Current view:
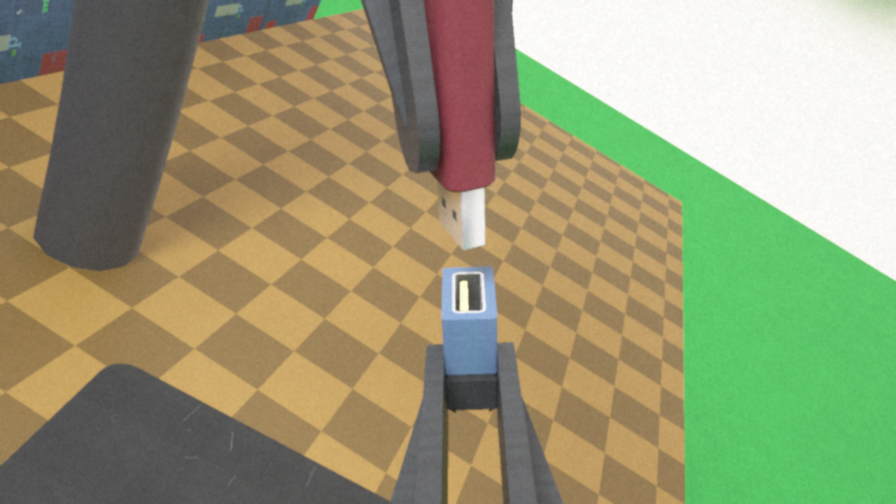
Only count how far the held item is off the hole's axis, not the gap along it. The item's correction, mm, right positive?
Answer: 0.9 mm

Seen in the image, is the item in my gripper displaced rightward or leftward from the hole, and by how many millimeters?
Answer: Leftward, 0.9 mm

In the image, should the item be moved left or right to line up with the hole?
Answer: Right

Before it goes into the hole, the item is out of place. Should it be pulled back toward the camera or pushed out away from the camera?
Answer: Pulled back

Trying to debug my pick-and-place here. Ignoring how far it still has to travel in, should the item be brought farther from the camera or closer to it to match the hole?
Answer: Closer

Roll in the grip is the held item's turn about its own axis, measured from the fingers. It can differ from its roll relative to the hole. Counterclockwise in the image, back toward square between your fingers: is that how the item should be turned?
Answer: No

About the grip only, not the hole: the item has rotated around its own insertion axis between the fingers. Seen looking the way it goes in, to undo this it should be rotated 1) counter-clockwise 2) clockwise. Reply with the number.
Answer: 2

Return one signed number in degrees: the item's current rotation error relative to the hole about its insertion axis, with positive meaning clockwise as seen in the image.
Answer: -22

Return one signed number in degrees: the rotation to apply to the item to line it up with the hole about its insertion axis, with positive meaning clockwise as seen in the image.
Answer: 22

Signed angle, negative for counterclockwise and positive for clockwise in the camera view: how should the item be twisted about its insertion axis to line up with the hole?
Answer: 22°
